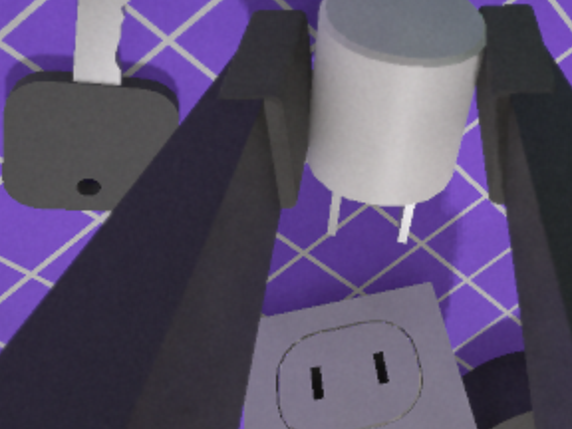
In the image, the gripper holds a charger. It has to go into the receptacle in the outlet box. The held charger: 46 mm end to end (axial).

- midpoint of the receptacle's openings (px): [349, 375]
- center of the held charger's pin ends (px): [367, 226]
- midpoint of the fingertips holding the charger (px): [394, 57]
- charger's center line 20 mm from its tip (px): [382, 144]
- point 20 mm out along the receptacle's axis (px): [341, 307]
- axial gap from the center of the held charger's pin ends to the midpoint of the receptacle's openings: 33.1 mm
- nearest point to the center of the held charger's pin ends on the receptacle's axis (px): [335, 256]
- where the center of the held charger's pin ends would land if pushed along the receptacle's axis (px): [377, 343]
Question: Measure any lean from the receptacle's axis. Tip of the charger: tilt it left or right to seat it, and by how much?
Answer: Right by 10°
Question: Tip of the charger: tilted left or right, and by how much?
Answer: Left by 10°
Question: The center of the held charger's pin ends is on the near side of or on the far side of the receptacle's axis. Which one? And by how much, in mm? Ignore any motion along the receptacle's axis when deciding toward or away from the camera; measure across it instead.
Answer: 6.0 mm to the far side
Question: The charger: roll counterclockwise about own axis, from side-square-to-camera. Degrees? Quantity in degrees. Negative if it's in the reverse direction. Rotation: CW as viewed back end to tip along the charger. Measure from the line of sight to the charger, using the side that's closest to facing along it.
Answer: 4
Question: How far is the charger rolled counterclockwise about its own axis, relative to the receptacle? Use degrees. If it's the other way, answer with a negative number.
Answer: -13
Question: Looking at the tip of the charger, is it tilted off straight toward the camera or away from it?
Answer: Away
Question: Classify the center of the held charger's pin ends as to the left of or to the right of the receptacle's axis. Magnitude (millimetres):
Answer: 6.2 mm right
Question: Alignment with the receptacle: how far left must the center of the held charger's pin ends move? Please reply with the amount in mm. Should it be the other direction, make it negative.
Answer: 6.2
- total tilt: 11 degrees
